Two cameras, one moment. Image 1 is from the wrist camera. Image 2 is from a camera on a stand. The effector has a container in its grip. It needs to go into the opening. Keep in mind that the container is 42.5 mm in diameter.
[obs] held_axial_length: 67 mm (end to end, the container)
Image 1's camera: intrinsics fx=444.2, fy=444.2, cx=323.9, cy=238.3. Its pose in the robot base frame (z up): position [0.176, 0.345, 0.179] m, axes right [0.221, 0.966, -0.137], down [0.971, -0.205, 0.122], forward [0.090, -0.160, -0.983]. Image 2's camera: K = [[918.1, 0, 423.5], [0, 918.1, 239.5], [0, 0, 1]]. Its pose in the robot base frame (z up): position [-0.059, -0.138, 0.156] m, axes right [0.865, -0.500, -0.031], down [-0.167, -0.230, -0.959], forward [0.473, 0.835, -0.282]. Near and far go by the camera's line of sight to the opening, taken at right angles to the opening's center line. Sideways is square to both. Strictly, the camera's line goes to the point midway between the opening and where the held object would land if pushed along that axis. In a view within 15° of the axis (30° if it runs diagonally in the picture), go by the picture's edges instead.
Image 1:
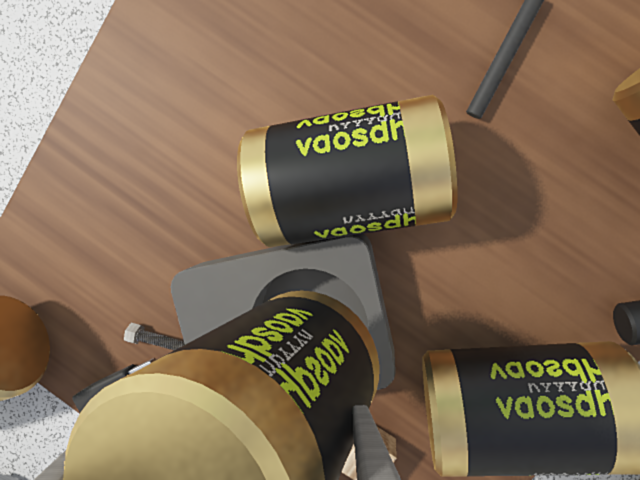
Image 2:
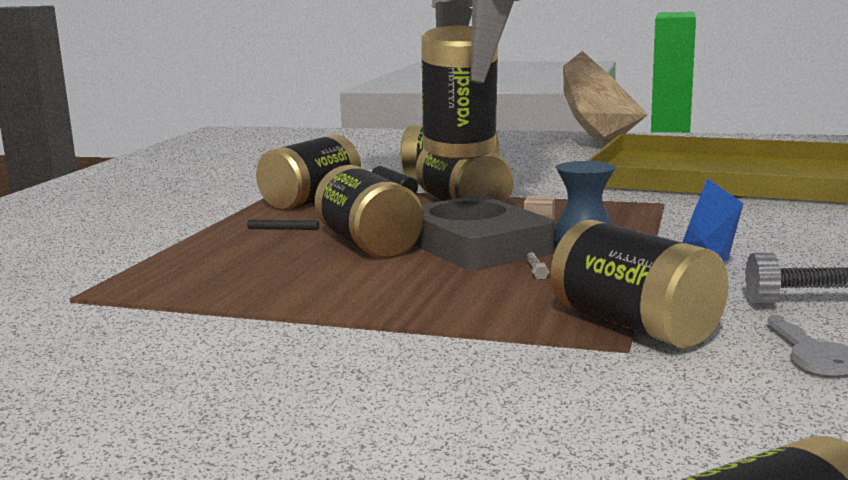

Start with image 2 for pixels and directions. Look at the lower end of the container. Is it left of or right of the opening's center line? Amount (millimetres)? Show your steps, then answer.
Leading end at [459, 148], opening at [467, 210]
Gap along the axis ≈ 36.2 mm
Pushed straight in, it lands at [460, 208]
Its miss has a component of 7.2 px left
Scale that way ≈ 1.69 px/mm
Offset = 7.2 / 1.69 = 4.3 mm
So: Left, 4.3 mm
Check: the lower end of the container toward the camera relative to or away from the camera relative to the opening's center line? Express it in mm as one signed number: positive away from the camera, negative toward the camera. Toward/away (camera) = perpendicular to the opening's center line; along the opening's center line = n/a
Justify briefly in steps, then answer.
Image 2: leading end at [459, 148], opening at [467, 210]
Image 1: leading end at [309, 360], opening at [308, 327]
Let g be the gap along the axis, d the offset away from image 2's camera, and s the offset to the right in image 2
s ≈ -4.2 mm
In image 2 it looks 36.4 mm out along the axis: 0.97 g + 0.25 d = 36.4
In image 1 it looks 4.8 mm across the axis (right is positive): 0.99 d + 0.15 s = 4.8
Solving: g = 36.1 mm, d = 5.5 mm
So: 5.5
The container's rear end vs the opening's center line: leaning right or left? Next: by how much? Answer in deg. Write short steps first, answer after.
Leading end at [459, 148]
50 mm back along its center line: [459, 63]
If it were straight, that would be at [457, 61]
The difference has a component of 2.1 px right
At about 1.77 px/mm, that's 2.1 / 1.77 = 1.2 mm
Its rear end leans asin(1.2 / 50) = 1° that way, so its leading end points left
So: Right, 1°
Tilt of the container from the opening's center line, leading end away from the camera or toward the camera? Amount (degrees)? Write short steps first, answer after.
If it were straight, the container would be seen about 79° from end-on
It's seen about 70° from end-on
Its rear end leans 79 - 70 = 9° toward the camera, so its leading end points away from the camera
So: Away, 9°
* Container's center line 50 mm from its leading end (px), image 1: [222, 453]
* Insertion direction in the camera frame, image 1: [0.14, -0.12, 0.98]
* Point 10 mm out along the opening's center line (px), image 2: [467, 193]
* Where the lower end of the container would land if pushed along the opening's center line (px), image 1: [325, 322]
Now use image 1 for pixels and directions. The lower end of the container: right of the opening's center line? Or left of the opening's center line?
Right
